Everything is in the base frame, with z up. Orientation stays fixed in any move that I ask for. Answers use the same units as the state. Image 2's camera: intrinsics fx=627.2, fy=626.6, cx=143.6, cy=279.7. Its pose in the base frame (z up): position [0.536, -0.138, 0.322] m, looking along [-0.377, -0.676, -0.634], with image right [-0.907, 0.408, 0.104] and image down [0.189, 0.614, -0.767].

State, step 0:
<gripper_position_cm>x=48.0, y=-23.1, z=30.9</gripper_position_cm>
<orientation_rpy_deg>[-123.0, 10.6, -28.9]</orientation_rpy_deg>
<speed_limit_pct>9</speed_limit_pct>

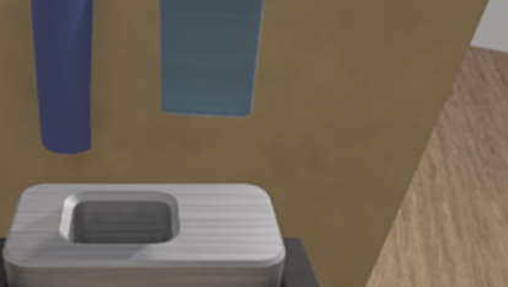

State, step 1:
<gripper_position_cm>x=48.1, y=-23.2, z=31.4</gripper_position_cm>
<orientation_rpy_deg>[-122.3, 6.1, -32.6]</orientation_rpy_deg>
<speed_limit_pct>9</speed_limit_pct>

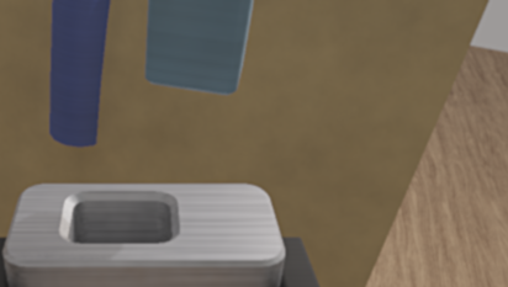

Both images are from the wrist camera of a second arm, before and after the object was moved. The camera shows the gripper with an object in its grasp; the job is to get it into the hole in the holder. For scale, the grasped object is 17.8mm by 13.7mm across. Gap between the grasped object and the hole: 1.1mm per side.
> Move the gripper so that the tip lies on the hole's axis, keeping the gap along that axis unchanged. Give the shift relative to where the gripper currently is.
x=2.0, y=1.0, z=-0.1
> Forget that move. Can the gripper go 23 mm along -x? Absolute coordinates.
x=45.8, y=-23.2, z=31.4
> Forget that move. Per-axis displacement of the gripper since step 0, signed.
x=0.1, y=-0.1, z=0.5
